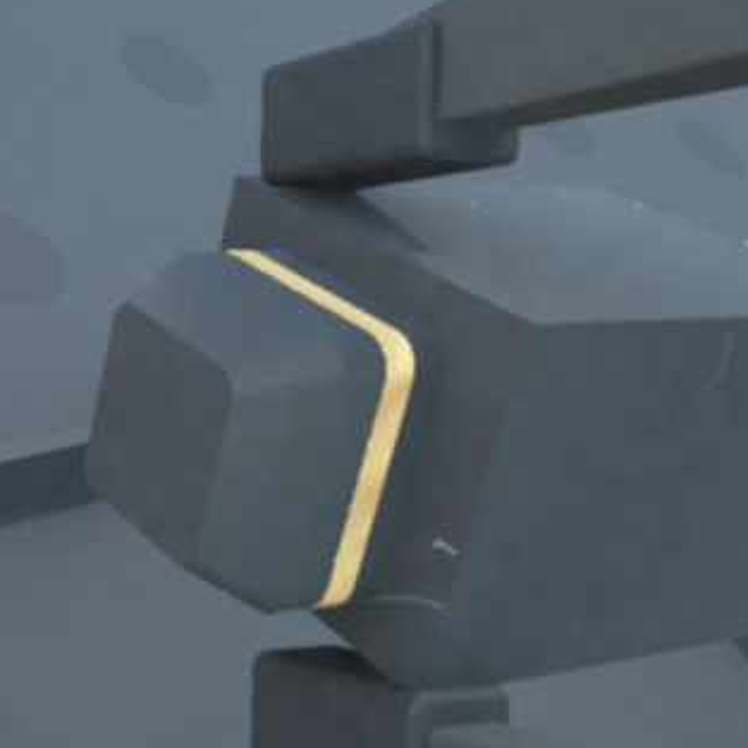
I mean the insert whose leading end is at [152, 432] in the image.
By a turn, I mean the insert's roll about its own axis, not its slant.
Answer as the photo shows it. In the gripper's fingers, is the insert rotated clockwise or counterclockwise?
clockwise

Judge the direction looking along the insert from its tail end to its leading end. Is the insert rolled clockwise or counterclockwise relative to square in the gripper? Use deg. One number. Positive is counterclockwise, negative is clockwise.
23
